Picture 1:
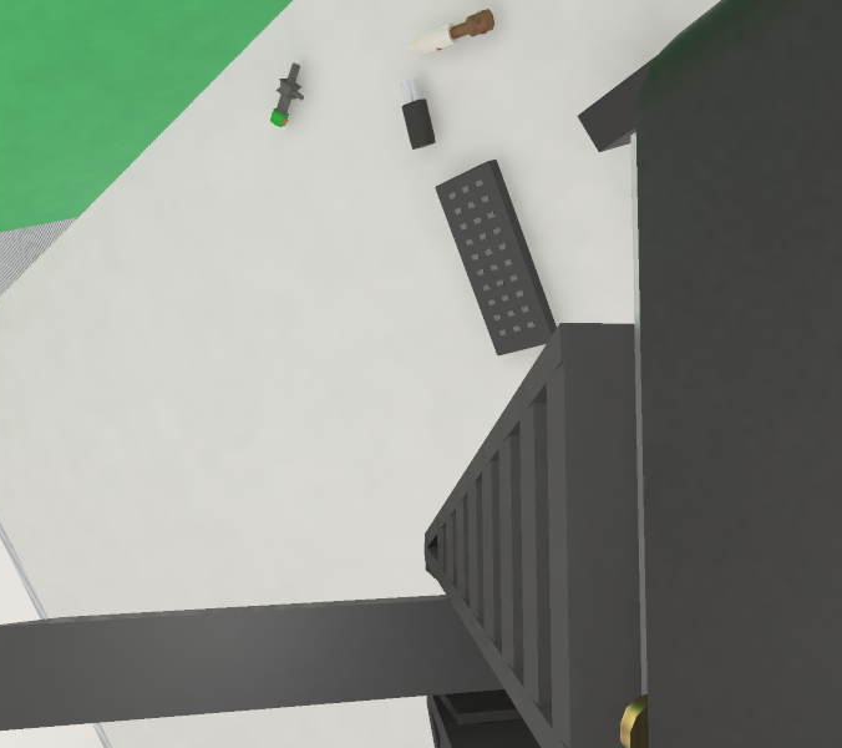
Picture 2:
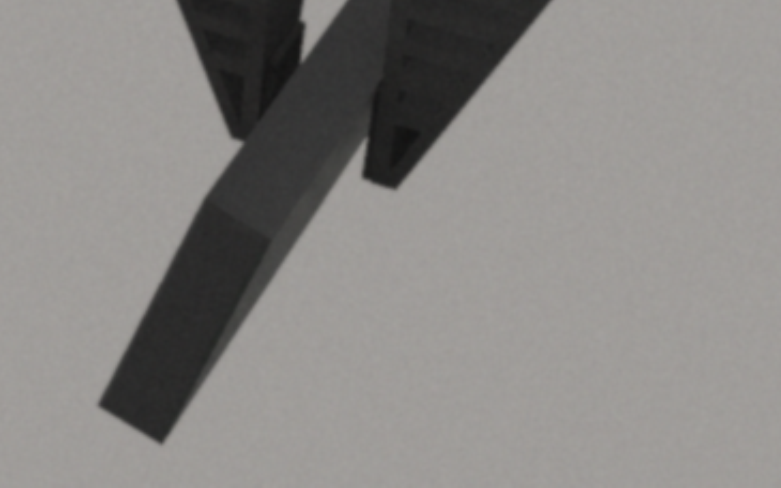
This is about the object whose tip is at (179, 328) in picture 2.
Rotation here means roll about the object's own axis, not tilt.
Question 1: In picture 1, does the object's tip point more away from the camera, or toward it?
away
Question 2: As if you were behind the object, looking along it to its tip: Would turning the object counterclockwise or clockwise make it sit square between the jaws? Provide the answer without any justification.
clockwise
